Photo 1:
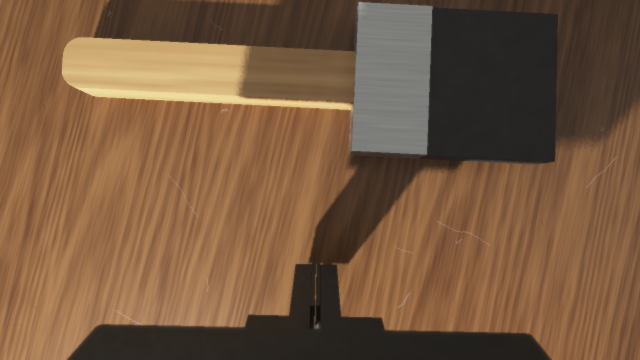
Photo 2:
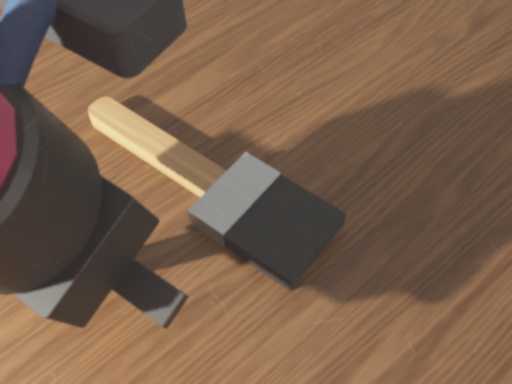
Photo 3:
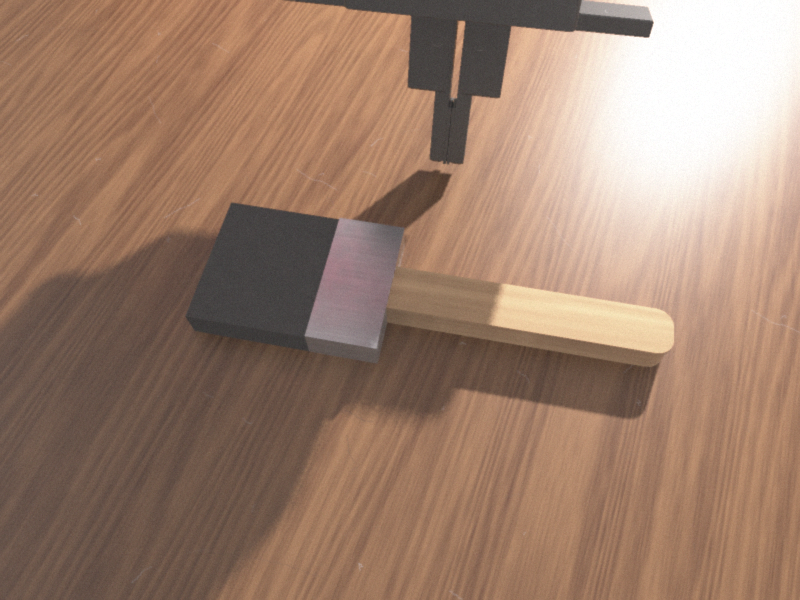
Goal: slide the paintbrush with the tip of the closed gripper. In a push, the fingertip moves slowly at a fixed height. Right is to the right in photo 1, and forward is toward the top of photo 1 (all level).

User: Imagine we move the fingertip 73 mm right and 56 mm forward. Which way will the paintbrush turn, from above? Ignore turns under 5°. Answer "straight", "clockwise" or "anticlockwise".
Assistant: anticlockwise
